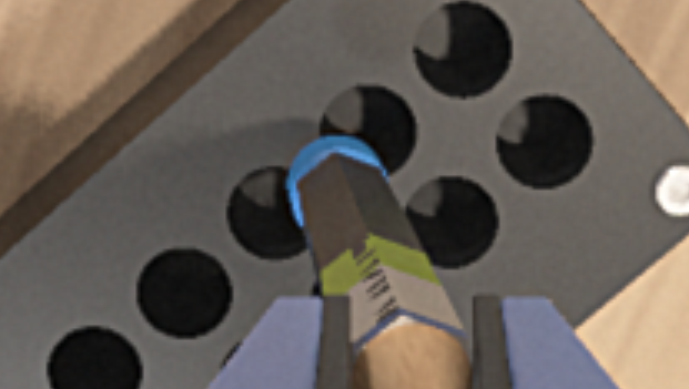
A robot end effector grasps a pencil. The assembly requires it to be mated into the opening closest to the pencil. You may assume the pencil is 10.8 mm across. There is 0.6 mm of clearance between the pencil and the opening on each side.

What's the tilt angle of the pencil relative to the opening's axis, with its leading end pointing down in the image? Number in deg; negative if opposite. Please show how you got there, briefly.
Leading end at (335, 181)
50 mm back along its center line: (374, 284)
If it were straight, that would be at (342, 316)
The difference has a component of 31.3 px up in the image
At about 10.61 px/mm, that's 31.3 / 10.61 = 3.0 mm
Its rear end leans asin(3.0 / 50) = 3° that way, so its leading end points down in the image
=> 3
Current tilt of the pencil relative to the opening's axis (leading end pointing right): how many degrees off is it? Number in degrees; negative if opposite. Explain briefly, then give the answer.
Leading end at (335, 181)
50 mm back along its center line: (374, 284)
If it were straight, that would be at (342, 316)
The difference has a component of 32.0 px right
At about 11.12 px/mm, that's 32.0 / 11.12 = 2.9 mm
Its rear end leans asin(2.9 / 50) = 3° that way, so its leading end points left
=> -3
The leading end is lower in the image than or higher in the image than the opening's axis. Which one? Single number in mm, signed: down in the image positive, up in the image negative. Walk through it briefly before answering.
Leading end at (335, 181), opening at (368, 132)
Gap along the axis ≈ 17.1 mm
Pushed straight in, it lands at (333, 147)
Its miss has a component of 14.0 px down in the image
Scale that way ≈ 8.09 px/mm
Offset = 14.0 / 8.09 = 1.7 mm
=> 1.7
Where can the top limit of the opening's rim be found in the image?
(368, 84)
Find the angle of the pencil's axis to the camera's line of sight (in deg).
11
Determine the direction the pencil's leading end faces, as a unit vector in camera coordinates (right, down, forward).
[-0.10, -0.24, 0.97]
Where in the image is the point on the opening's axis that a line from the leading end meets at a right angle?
(372, 166)
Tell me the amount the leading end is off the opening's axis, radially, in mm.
4.5
